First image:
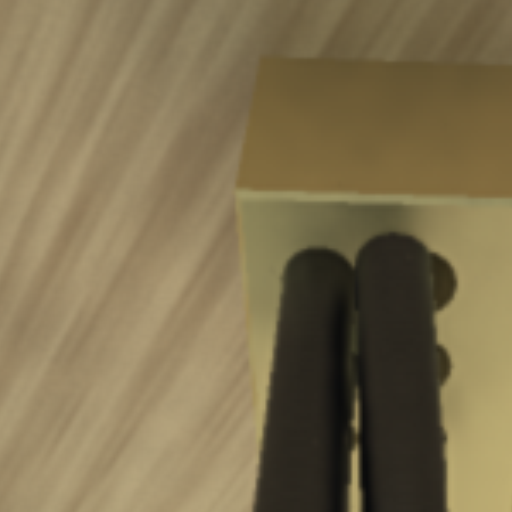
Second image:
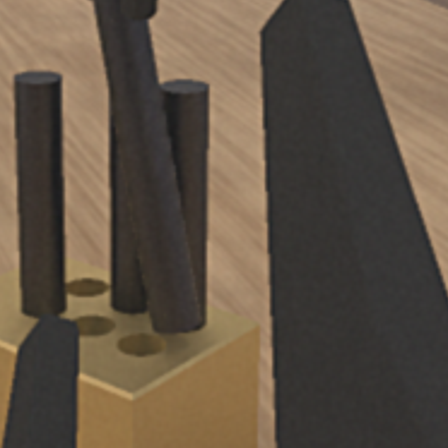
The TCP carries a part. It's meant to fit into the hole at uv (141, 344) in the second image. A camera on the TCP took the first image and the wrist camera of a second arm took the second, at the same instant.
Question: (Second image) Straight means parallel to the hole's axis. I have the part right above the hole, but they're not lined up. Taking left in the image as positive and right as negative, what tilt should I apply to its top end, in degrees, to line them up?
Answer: -10°
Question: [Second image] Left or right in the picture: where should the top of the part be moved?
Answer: Right
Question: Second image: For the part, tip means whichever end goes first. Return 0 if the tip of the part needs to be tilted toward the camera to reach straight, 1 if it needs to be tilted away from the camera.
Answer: 1
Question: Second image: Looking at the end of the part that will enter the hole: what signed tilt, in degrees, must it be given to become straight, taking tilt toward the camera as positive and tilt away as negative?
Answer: -5°
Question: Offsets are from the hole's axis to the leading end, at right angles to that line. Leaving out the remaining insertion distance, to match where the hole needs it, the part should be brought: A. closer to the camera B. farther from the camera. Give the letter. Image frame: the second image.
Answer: B
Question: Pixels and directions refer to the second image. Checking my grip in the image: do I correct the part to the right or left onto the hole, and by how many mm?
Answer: Left, 7 mm
